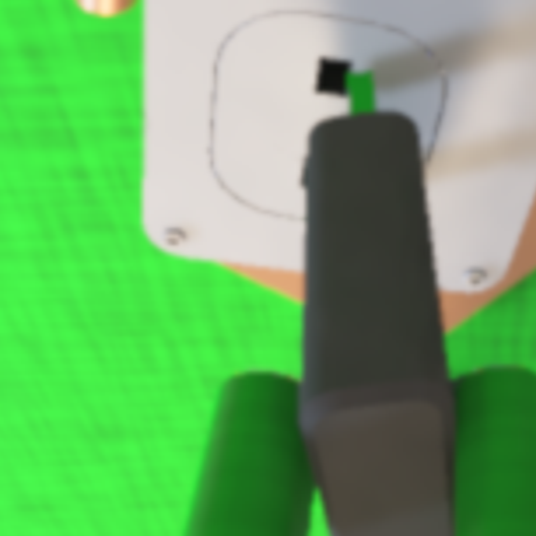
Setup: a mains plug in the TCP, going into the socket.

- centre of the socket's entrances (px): (324, 127)
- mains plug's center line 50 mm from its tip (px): (384, 425)
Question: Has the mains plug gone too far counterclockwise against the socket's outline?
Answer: Yes
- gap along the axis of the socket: 1 mm
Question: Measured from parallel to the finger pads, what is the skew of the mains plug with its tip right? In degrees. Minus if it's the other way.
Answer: -7.0
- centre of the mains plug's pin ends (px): (367, 135)
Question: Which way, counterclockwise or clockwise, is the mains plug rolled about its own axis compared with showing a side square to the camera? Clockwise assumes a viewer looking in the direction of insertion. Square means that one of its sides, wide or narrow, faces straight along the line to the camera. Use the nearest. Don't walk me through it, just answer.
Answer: counterclockwise
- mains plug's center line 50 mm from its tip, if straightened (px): (332, 424)
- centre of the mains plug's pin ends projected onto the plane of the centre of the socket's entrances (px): (368, 132)
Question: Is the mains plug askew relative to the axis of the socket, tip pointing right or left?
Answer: left
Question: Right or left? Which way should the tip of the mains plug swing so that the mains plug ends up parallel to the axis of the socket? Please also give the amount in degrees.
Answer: right, 7.0°
